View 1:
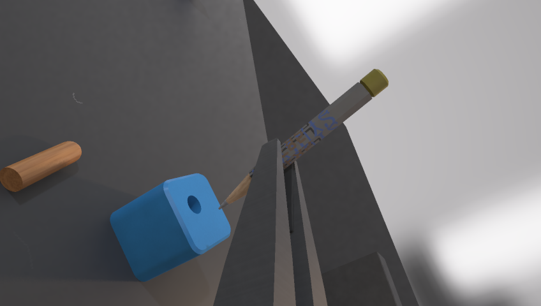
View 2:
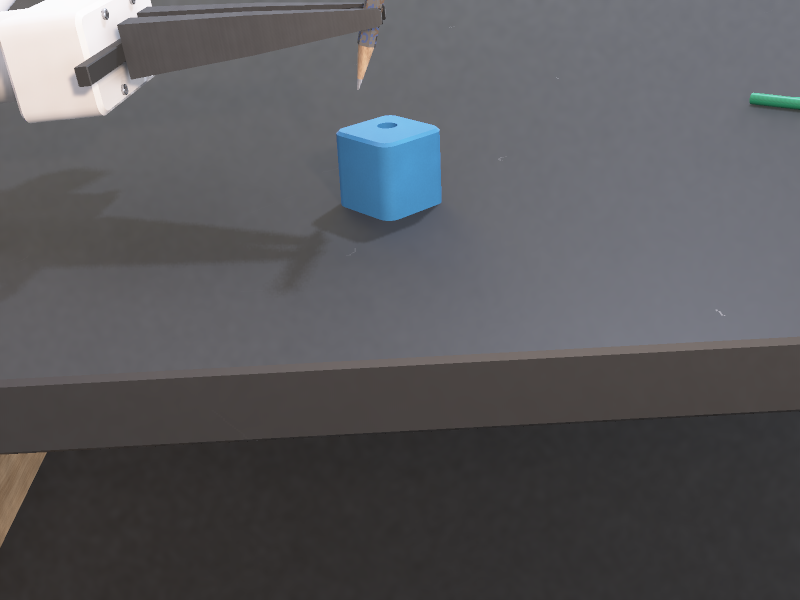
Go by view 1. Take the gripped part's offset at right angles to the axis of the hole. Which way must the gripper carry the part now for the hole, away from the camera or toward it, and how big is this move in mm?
Away from the camera, 10.6 mm.
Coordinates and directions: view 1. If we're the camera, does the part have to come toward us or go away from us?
away from us
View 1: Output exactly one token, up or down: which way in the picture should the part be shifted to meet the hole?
up
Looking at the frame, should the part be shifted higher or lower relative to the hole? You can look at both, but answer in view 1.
Higher
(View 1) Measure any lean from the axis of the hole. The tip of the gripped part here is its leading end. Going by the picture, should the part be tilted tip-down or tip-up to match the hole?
tip-up
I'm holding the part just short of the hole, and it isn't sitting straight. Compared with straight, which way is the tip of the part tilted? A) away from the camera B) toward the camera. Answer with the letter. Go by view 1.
B
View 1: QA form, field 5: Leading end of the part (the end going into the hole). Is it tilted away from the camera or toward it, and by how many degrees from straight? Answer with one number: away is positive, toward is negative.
-9.4°
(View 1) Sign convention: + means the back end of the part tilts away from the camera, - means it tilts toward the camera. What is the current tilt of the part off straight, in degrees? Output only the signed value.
+9.4
